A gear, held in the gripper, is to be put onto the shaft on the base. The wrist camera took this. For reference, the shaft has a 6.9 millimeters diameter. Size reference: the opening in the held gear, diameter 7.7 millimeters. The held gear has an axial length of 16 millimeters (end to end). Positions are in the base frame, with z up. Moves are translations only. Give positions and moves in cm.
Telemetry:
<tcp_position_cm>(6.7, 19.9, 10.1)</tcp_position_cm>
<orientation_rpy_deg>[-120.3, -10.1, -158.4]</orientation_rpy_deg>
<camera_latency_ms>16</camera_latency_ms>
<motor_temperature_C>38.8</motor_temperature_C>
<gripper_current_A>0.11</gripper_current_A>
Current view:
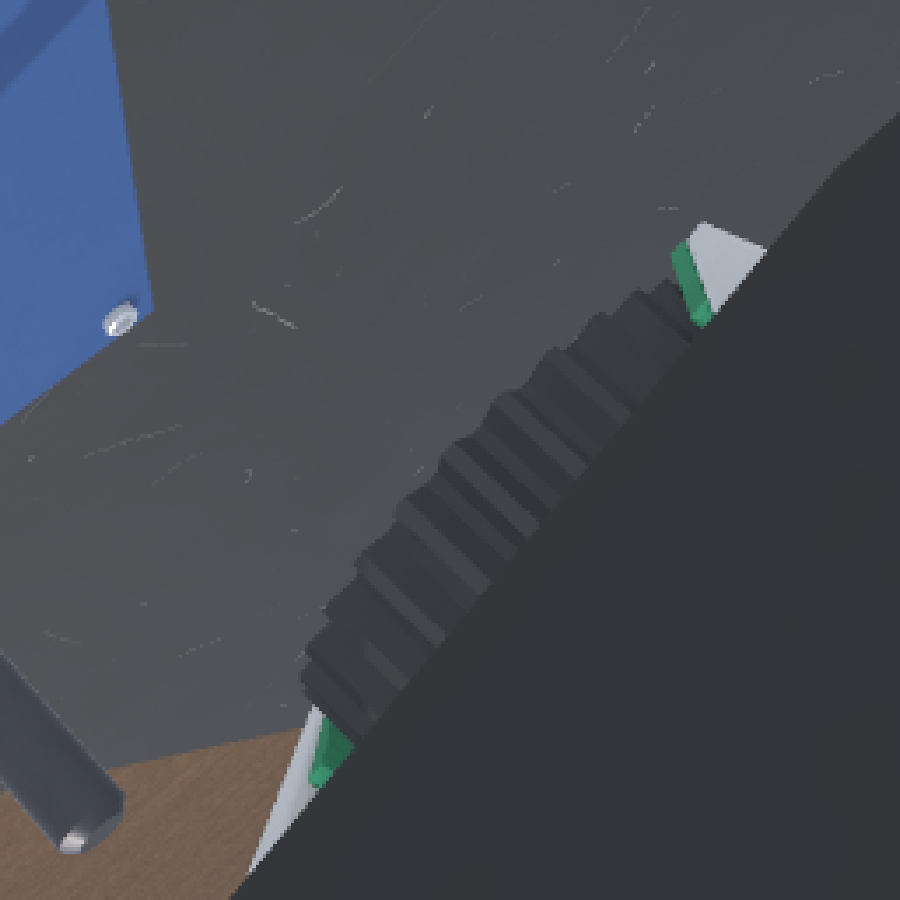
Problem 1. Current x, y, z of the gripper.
(6.7, 19.9, 10.1)

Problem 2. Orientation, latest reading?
[-120.3, -10.1, -158.4]
